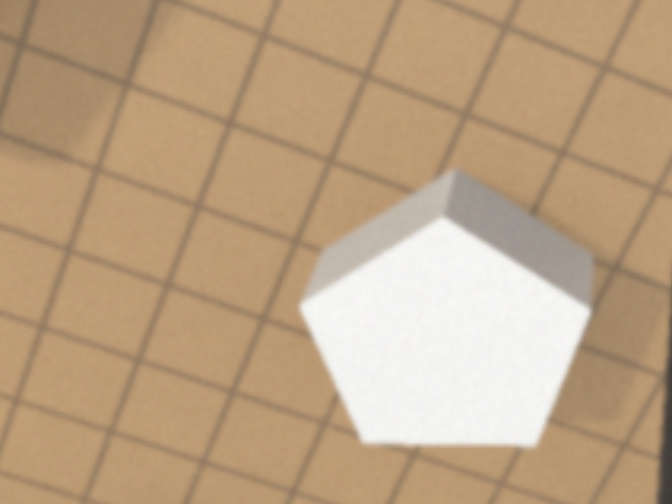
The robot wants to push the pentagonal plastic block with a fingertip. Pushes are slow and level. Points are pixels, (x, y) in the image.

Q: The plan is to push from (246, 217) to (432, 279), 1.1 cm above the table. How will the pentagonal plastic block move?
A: It slides, and turns clockwise by about 20° (seen from above).
